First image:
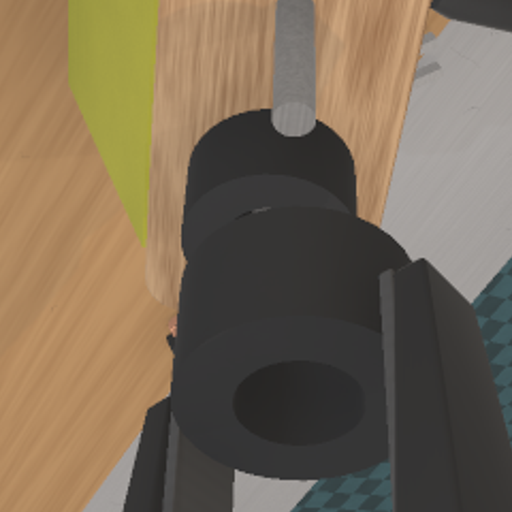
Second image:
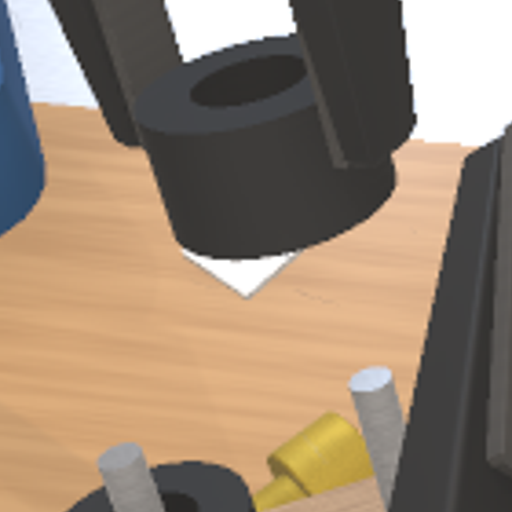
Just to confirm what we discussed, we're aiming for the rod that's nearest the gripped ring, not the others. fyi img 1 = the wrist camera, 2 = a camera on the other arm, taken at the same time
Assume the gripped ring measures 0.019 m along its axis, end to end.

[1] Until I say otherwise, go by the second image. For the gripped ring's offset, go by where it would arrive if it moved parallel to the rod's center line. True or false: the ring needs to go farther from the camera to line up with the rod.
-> True

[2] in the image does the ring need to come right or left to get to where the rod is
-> right

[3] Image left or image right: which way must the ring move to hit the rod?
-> Image right

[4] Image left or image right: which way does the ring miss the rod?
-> Image left
